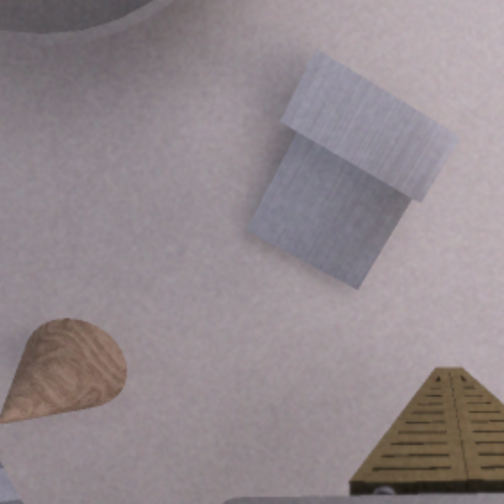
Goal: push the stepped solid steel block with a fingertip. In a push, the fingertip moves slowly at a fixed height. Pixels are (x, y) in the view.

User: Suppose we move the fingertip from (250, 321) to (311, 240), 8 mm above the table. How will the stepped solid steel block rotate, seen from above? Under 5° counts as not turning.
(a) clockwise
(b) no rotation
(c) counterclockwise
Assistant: b
